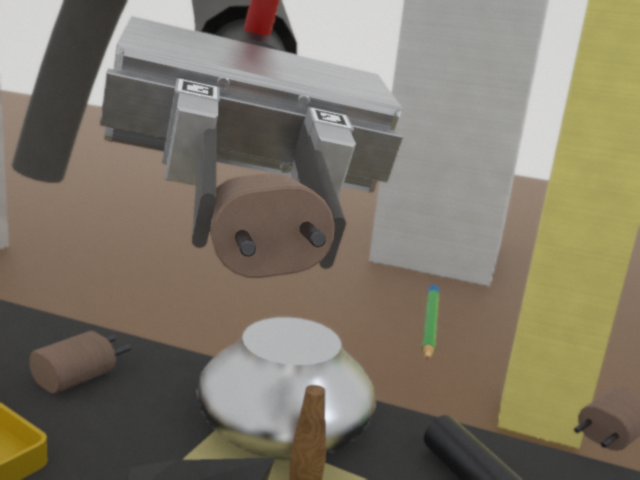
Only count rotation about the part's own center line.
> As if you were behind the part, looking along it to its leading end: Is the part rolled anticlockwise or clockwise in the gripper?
clockwise

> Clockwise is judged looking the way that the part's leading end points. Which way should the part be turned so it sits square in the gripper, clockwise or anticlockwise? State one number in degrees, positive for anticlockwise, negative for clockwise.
17.4

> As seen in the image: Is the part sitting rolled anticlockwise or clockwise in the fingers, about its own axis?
anticlockwise

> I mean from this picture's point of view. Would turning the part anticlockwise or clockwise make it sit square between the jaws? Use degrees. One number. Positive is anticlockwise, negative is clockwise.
-17.4
